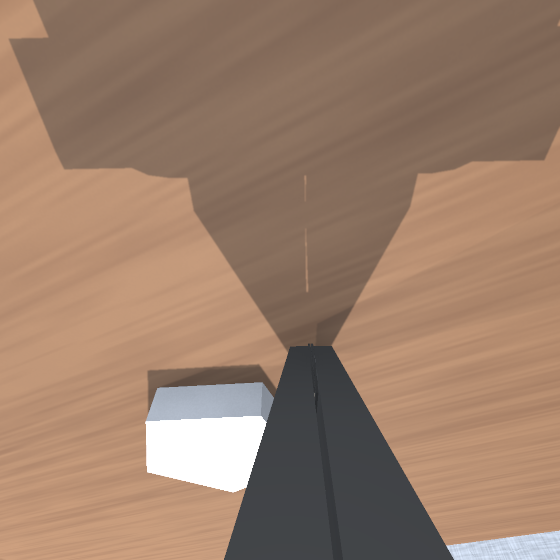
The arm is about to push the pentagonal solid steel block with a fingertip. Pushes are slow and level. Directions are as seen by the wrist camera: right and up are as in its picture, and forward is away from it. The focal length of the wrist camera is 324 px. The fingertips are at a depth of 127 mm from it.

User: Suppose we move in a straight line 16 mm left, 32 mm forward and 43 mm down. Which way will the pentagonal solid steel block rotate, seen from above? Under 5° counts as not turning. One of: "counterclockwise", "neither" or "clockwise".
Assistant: clockwise

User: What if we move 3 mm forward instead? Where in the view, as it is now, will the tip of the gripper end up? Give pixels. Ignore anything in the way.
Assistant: [309, 355]

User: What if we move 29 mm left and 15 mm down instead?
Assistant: [236, 396]
